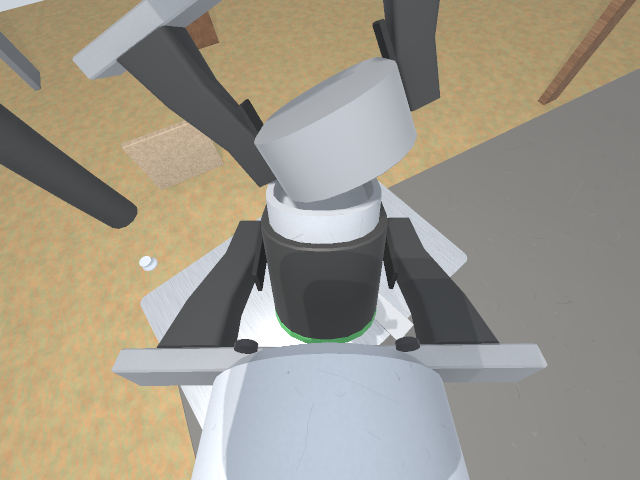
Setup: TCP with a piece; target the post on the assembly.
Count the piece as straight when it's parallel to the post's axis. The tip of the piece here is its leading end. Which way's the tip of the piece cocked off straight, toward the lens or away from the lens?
Away
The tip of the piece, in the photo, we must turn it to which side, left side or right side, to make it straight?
left
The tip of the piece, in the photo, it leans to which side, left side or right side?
right
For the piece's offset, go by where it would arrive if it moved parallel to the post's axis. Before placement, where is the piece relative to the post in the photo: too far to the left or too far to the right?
It's too far to the right.
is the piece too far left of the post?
no
